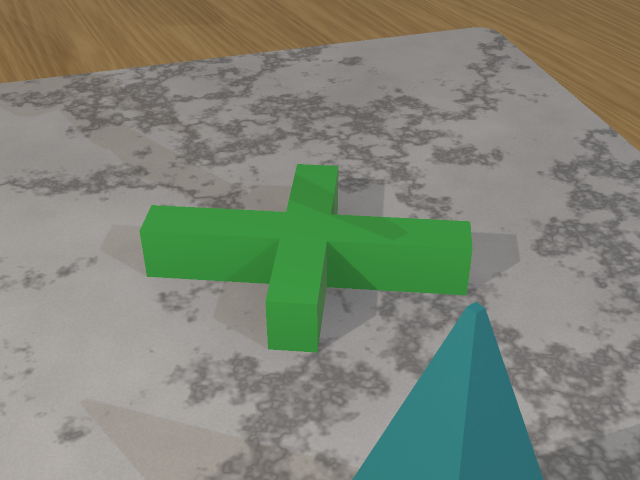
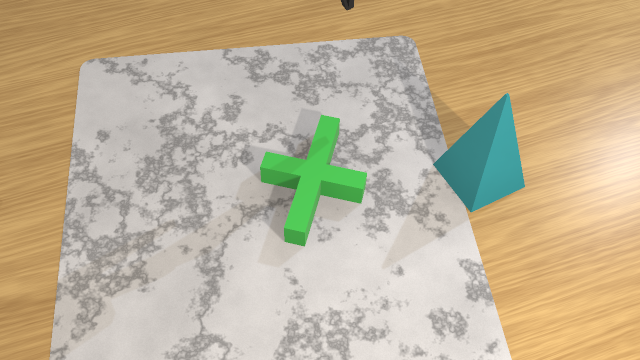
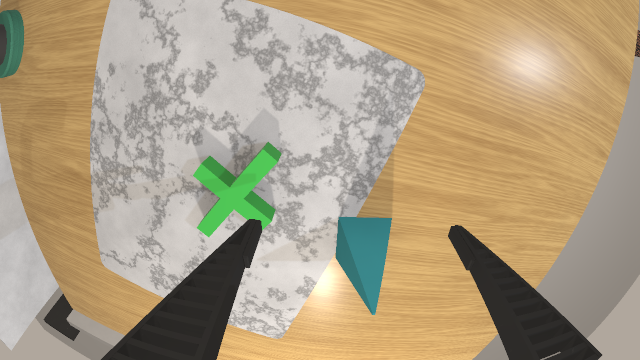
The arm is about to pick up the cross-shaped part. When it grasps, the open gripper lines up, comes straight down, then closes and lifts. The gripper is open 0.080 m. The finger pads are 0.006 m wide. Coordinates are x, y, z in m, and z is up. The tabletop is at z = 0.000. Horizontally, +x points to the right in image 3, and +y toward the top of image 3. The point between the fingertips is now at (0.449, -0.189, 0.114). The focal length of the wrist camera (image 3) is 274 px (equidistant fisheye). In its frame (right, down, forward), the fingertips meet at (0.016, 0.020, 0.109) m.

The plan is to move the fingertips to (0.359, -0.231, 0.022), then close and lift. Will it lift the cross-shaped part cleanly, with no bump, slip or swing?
No.

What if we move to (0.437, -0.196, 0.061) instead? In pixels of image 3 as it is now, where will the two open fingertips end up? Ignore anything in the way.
(261, 183) and (395, 188)

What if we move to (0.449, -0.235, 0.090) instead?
(279, 267) and (415, 270)
